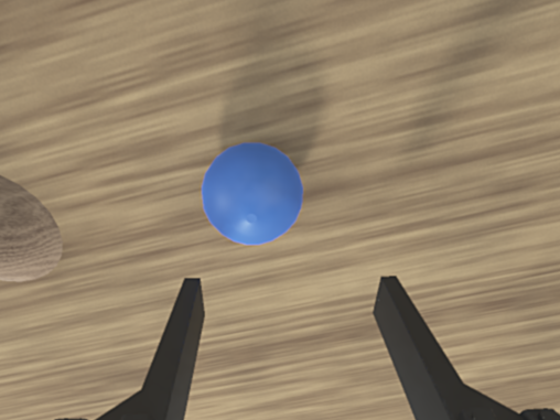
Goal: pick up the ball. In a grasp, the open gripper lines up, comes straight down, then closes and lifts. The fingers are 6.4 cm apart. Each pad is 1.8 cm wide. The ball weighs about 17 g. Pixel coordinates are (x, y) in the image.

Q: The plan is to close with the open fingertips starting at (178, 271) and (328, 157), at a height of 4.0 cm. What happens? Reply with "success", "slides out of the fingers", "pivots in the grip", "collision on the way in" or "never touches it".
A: never touches it
